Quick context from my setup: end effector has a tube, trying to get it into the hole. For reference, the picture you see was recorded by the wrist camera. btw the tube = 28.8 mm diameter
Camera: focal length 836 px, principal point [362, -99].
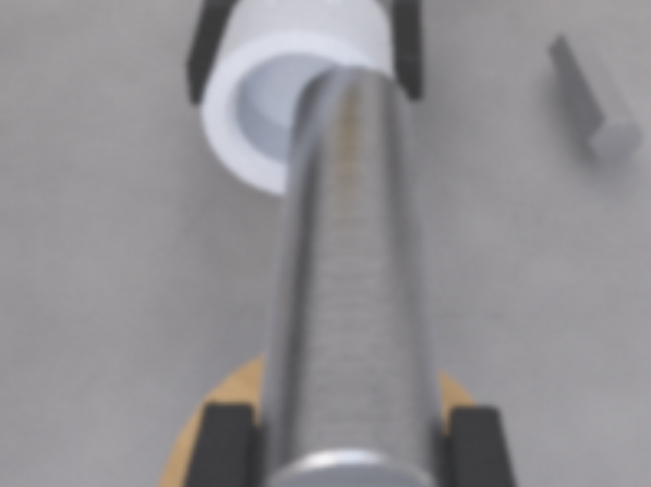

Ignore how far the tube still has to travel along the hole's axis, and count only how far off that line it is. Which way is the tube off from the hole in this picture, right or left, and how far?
Right, 12.8 mm
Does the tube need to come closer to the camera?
No.
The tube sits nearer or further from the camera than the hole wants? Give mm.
Nearer, 1.8 mm.
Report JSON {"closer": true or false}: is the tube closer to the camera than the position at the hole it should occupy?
{"closer": true}
